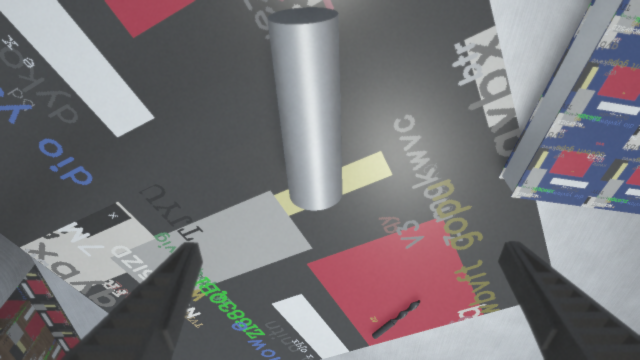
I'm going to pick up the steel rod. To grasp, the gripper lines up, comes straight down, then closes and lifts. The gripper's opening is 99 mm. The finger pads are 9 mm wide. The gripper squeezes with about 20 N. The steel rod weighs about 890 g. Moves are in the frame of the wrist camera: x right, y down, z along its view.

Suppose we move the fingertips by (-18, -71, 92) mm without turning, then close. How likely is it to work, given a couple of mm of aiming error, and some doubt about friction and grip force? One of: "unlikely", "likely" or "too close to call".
too close to call
